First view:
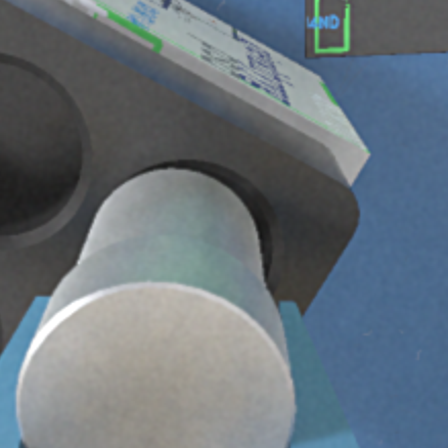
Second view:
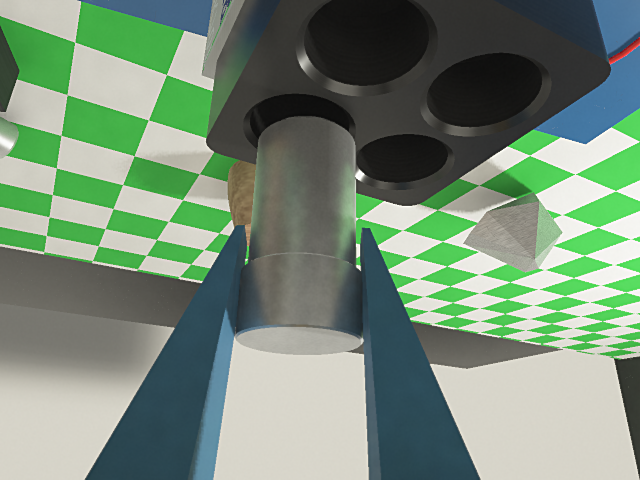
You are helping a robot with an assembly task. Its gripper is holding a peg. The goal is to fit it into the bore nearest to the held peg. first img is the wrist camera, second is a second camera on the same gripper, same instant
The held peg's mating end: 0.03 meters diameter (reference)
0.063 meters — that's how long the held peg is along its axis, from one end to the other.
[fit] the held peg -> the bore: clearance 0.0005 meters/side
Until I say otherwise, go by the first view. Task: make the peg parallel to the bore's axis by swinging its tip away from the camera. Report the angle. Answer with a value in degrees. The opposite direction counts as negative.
0
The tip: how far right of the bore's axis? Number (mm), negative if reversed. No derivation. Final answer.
-2.5
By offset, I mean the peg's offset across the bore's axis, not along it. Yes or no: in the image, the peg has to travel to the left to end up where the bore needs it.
No
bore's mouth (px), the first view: [187, 254]
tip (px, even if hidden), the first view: [174, 249]
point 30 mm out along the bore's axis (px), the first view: [183, 317]
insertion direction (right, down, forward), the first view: [0.01, -0.39, 0.92]
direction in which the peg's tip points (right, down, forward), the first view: [0.01, -0.39, 0.92]
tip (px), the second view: [307, 142]
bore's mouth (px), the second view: [299, 131]
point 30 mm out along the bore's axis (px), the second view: [295, 218]
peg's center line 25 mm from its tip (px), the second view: [304, 214]
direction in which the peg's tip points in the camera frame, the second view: [0.02, -0.91, 0.41]
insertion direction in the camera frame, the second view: [0.02, -0.91, 0.41]
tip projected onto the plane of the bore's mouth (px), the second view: [307, 135]
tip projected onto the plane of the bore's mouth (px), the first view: [174, 244]
